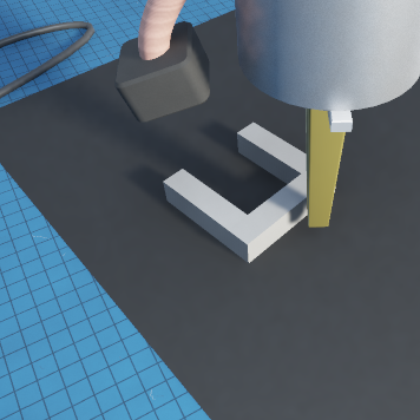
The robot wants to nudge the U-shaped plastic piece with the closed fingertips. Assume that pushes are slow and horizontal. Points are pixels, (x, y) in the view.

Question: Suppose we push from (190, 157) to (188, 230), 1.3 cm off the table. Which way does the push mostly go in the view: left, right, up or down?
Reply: down

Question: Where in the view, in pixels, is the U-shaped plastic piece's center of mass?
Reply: (259, 192)

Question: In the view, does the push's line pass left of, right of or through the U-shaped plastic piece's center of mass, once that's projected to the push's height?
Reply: Left of it

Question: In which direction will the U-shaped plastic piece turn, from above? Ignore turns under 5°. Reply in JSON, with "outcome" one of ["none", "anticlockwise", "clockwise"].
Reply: {"outcome": "anticlockwise"}
